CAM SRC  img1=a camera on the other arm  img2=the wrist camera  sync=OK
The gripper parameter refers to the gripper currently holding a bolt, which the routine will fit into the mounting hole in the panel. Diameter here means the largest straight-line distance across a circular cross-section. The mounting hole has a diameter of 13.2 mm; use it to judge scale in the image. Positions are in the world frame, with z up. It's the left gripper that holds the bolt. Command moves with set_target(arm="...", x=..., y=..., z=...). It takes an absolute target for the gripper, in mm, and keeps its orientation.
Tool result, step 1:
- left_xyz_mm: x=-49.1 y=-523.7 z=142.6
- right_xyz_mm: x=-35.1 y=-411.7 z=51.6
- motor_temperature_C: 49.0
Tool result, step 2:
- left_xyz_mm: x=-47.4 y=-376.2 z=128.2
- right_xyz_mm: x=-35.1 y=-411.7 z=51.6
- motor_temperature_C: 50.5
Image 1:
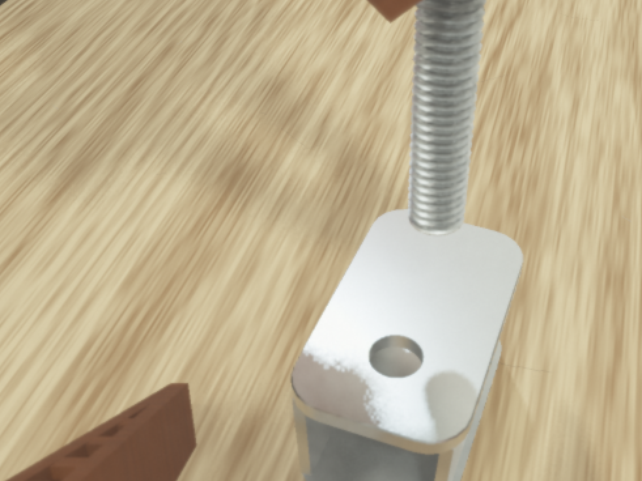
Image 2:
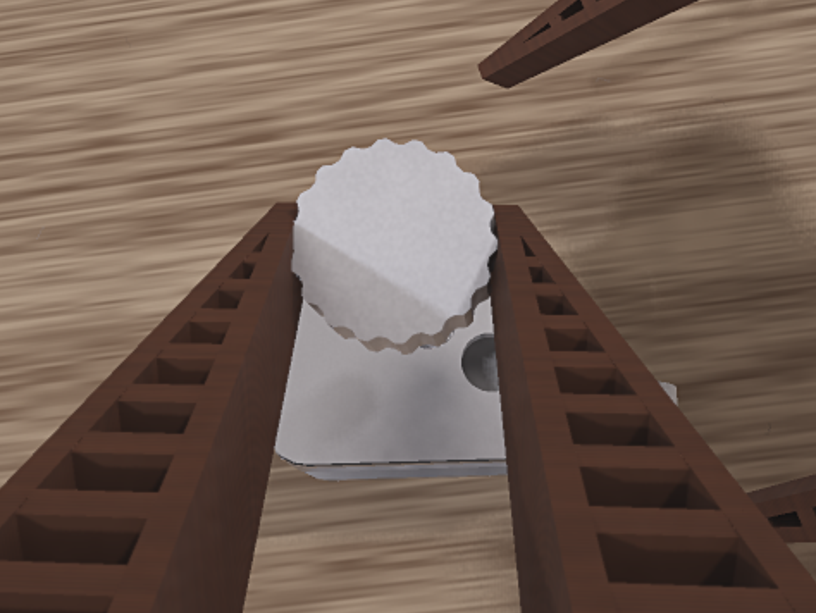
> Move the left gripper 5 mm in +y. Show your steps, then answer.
Now at x=-47.4 y=-376.2 z=128.2
Move by x=0.0 y=5.0 z=0.0
x: -47.4 + 0.0 = -47.4
y: -376.2 + 5.0 = -371.2
z: 128.2 + 0.0 = 128.2
Answer: set_target(arm="left", x=-47.4, y=-371.2, z=128.2)

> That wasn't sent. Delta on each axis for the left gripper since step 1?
x=1.7 y=147.5 z=-14.4

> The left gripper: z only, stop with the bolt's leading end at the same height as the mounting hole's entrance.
set_target(arm="left", x=-47.4, y=-376.2, z=96.1)
